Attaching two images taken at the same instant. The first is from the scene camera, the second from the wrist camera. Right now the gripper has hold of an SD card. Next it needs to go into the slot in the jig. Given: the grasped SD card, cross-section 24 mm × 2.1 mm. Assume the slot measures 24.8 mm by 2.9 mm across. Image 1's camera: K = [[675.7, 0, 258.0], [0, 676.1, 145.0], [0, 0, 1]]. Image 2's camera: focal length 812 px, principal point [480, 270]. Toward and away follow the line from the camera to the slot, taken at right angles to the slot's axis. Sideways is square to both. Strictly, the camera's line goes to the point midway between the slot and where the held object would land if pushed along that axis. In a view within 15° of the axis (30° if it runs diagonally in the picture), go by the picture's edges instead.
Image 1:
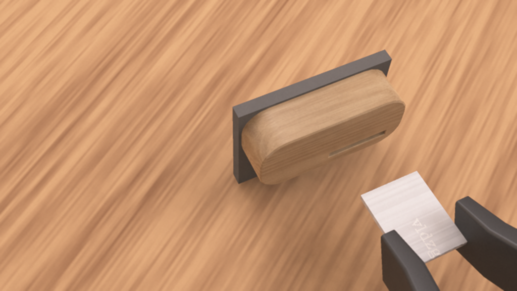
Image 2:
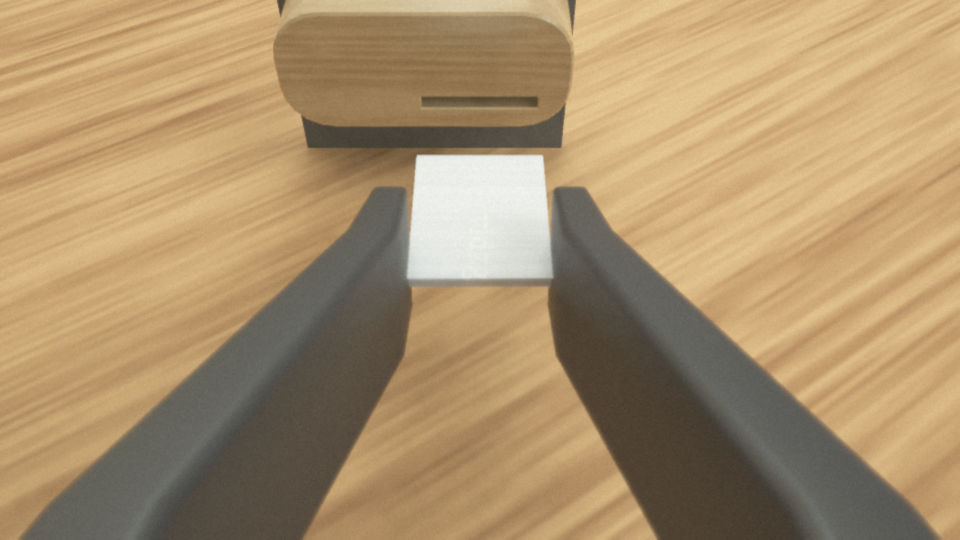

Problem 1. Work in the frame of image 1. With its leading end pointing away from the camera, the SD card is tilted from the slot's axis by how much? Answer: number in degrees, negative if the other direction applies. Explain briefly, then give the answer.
If it were straight, the SD card would be seen about 71° from end-on
It's seen about 69° from end-on
Its rear end leans 71 - 69 = 2° towards the camera, so its leading end points away from the camera
So: 2
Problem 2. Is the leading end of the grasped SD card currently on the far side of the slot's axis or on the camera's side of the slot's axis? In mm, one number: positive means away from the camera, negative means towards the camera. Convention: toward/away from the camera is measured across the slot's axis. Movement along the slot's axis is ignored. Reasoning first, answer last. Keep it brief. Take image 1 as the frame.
Image 1: leading end at [388, 184], slot at [357, 143]
Image 2: leading end at [479, 158], slot at [479, 102]
Let g be the gap along the axis, d the offset away from image 1's camera, and s the offset to the right in image 1
s ≈ 1.4 mm
In image 1 it looks 18.5 mm out along the axis: 0.92 g + 0.4 d = 18.5
In image 2 it looks 10.6 mm out along the axis: 0.61 g + 0.72 d - 0.33 s = 10.6
Solving: g = 21.3 mm, d = -2.6 mm
So: -2.6
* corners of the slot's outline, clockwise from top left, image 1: [329, 153], [385, 130], [384, 134], [329, 157]
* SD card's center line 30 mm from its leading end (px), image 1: [434, 252]
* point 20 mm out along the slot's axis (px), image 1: [384, 185]
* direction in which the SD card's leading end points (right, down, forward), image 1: [-0.43, -0.75, 0.50]
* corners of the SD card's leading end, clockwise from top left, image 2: [416, 154], [542, 154], [541, 163], [417, 163]
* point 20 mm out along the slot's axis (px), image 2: [479, 166]
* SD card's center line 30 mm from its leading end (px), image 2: [480, 274]
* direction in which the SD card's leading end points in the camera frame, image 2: [0.00, -0.73, 0.68]
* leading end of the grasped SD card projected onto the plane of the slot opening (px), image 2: [479, 90]
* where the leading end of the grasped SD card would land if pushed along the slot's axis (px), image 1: [359, 139]
